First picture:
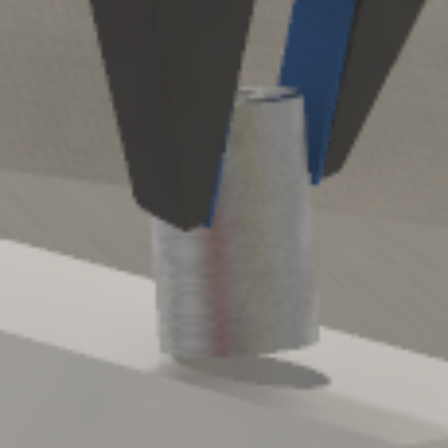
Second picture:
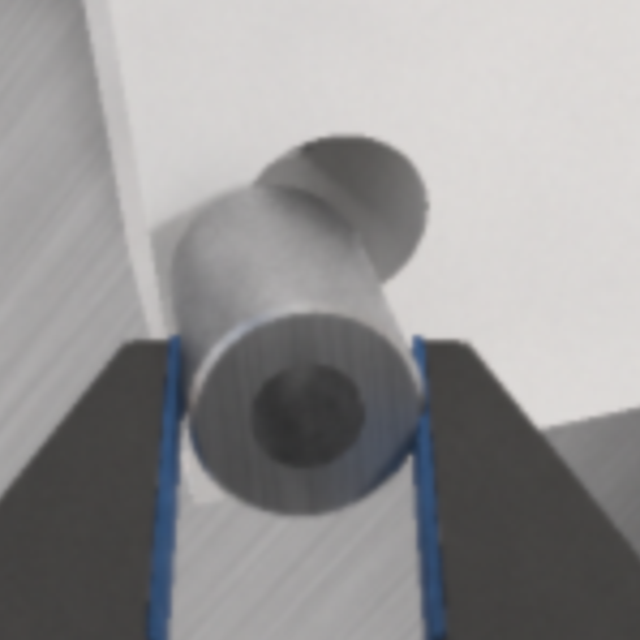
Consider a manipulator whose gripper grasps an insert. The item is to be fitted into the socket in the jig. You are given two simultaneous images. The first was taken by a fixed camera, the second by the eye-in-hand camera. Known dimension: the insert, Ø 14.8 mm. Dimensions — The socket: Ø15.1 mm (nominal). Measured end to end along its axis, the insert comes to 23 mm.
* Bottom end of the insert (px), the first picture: [239, 345]
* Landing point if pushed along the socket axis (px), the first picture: [234, 377]
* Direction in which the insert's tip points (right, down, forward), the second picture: [-0.12, -0.36, 0.92]
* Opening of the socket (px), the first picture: [251, 368]
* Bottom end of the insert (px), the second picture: [268, 279]
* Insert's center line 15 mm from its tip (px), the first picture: [228, 182]
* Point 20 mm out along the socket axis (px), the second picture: [406, 378]
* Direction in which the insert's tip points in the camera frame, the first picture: [0.05, 0.98, 0.17]
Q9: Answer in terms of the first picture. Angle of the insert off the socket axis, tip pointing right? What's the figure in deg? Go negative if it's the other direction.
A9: 13.2
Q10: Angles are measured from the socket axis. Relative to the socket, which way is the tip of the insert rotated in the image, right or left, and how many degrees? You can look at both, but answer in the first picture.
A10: Right, 13.2 degrees
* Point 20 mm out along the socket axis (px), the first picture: [286, 157]
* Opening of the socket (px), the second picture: [333, 222]
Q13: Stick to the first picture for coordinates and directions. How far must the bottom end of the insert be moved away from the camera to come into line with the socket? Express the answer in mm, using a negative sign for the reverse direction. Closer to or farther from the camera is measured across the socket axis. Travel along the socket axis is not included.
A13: 6
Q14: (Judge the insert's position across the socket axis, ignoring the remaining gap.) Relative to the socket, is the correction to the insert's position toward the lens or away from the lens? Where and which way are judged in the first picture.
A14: Away from the lens
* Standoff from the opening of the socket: 3 mm
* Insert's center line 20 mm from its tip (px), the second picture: [301, 395]
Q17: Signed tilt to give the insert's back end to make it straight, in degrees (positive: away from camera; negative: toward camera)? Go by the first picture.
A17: -2.6°
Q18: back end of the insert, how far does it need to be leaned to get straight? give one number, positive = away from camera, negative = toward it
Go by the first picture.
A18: -2.6°
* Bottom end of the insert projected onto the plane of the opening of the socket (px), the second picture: [260, 257]
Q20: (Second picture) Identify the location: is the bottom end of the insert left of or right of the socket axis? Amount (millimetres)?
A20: Left, 6 mm
